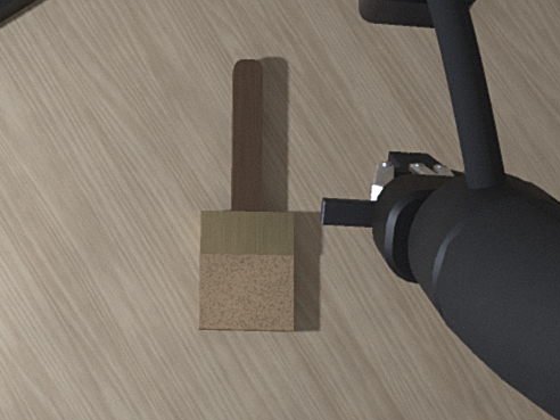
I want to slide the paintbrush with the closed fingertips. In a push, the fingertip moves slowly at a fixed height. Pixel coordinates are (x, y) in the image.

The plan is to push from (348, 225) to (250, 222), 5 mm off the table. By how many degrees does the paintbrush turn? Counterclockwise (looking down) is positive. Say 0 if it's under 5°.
0
